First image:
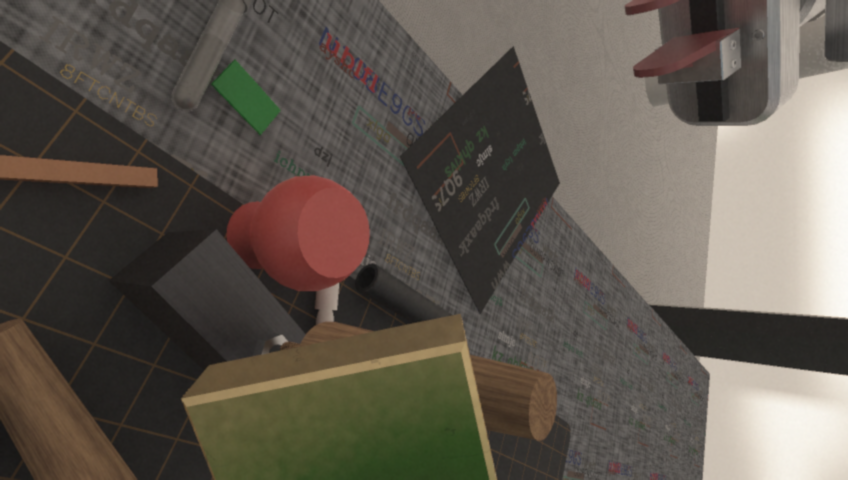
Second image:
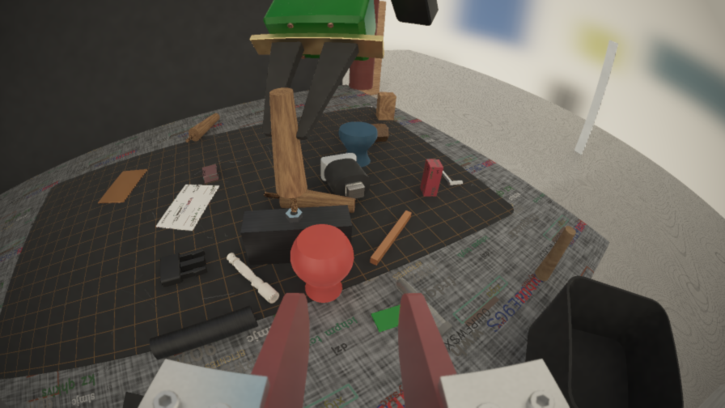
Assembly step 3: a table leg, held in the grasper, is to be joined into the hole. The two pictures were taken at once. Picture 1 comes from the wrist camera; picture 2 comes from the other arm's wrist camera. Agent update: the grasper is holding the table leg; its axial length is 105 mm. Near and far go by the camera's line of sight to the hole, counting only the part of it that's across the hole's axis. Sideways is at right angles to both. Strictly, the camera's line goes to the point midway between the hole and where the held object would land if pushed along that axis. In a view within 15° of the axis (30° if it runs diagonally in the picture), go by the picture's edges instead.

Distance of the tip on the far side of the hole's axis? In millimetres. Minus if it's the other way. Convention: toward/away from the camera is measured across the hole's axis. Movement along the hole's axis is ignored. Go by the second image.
-2.2

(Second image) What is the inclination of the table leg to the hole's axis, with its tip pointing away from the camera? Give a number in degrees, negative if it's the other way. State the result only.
1.3

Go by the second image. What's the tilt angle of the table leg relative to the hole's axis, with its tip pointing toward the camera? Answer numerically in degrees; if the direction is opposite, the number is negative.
-1.3

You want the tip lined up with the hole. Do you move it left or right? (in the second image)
Left

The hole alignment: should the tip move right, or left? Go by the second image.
Left

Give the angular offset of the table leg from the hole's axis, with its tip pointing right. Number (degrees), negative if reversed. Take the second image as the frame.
1.5

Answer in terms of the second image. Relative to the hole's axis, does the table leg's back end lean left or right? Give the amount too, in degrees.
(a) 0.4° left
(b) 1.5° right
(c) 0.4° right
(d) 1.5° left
d
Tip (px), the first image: (286, 349)
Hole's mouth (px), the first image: (276, 353)
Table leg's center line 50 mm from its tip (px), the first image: (381, 370)
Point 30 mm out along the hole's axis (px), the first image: (325, 365)
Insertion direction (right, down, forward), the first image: [-0.76, 0.01, 0.65]
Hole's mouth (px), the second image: (293, 212)
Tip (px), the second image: (294, 210)
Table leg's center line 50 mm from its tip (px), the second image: (288, 160)
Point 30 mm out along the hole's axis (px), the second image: (290, 184)
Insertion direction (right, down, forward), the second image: [-0.05, 0.78, 0.63]
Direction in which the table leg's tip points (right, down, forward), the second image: [-0.02, 0.76, 0.65]
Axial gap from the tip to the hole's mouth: 4.9 mm
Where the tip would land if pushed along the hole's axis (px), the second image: (294, 214)
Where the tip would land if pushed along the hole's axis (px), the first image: (279, 347)
